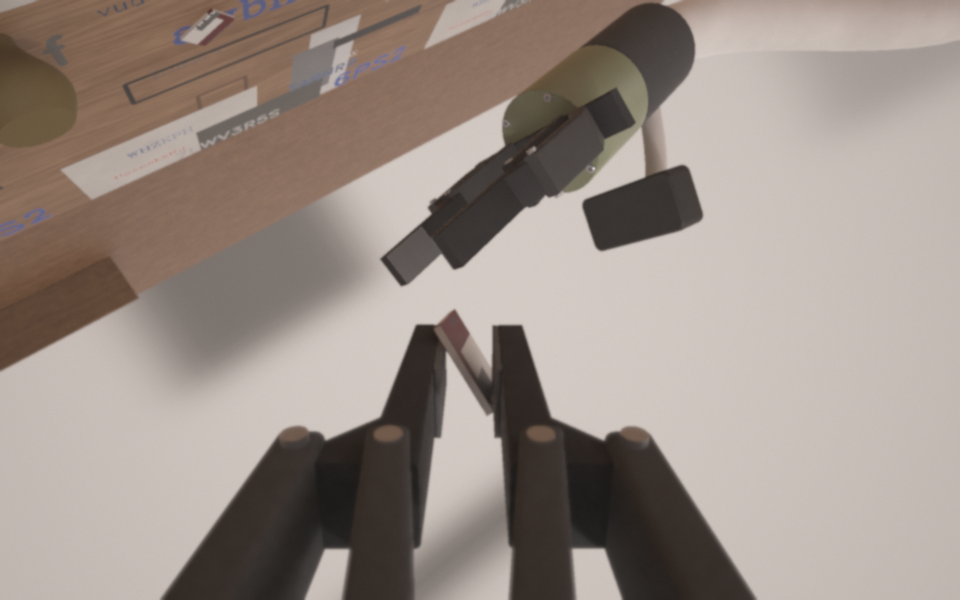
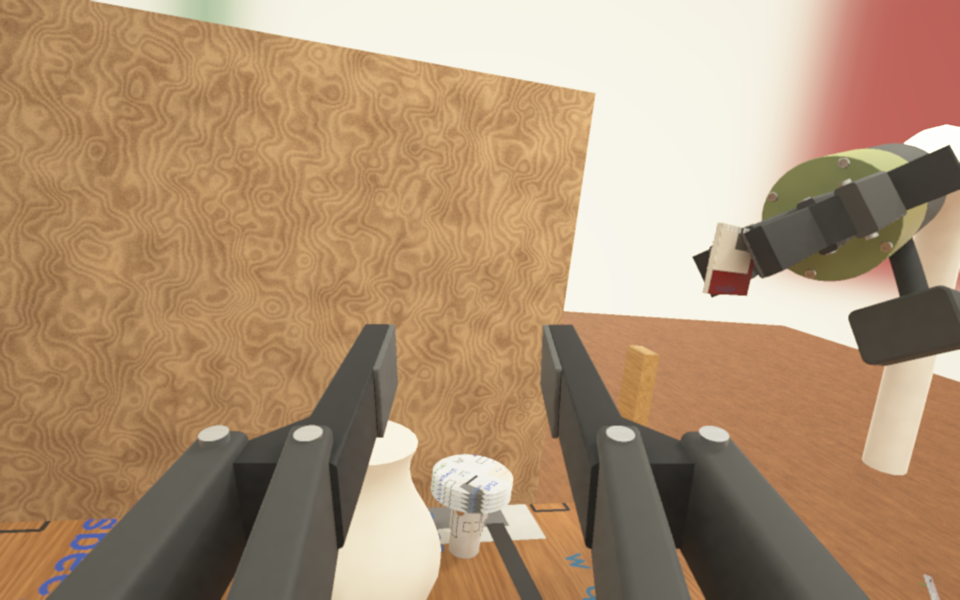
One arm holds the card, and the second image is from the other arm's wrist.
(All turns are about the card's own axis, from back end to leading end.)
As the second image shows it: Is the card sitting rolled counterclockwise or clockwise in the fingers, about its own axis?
Clockwise
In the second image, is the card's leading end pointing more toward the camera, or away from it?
Toward
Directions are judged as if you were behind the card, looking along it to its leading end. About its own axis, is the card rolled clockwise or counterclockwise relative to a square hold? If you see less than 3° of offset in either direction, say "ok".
Counterclockwise
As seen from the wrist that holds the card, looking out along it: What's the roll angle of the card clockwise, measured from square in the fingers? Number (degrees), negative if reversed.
-31
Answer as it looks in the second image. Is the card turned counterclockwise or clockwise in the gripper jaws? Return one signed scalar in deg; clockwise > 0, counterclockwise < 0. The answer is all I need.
+31
